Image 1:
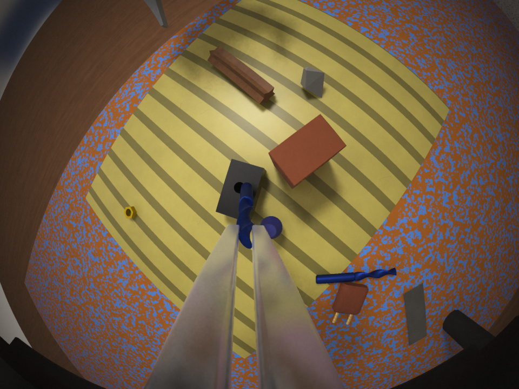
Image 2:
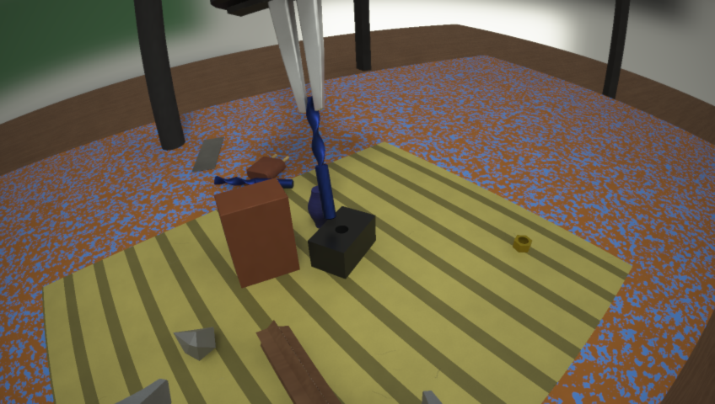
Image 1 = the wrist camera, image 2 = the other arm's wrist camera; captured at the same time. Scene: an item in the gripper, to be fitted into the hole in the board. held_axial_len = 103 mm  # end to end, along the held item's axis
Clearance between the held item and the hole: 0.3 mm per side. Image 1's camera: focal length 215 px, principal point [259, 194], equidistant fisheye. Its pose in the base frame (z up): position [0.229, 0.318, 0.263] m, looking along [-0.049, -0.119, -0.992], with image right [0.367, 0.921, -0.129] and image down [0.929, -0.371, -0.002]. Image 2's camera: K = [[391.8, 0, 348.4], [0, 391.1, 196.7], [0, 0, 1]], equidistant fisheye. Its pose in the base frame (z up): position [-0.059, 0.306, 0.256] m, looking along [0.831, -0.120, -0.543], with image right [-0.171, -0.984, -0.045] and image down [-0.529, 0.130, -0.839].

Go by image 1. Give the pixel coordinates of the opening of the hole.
[239, 187]
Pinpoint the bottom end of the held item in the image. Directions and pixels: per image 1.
[246, 187]
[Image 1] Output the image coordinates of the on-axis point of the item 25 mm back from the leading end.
[246, 195]
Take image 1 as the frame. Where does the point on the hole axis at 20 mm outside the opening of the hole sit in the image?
[234, 186]
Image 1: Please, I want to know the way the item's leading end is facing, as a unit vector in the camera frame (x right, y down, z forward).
[-0.05, -0.29, 0.96]
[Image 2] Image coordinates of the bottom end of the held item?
[330, 218]
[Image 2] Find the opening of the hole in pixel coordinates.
[341, 229]
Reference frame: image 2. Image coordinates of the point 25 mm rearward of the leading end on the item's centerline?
[325, 189]
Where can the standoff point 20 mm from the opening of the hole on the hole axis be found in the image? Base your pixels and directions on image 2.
[340, 210]
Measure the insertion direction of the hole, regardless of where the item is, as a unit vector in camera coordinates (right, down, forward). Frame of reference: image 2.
[0.05, 0.84, 0.54]
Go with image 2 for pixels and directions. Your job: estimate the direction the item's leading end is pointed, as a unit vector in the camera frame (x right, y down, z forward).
[0.15, 0.96, 0.24]
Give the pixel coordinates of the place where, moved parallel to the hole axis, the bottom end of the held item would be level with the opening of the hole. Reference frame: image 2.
[331, 228]
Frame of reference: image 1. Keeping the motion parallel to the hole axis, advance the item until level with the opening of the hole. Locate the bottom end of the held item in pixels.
[248, 188]
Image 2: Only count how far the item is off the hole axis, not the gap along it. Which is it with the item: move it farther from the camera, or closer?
Move it closer to the camera, 3.0 mm.
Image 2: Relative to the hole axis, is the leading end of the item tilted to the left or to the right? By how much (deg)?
5° right
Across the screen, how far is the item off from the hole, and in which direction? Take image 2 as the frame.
9.0 mm to the left
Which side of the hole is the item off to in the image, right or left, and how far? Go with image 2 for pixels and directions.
Left, 9.0 mm
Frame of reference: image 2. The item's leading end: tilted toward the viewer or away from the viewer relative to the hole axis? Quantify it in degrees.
19° toward
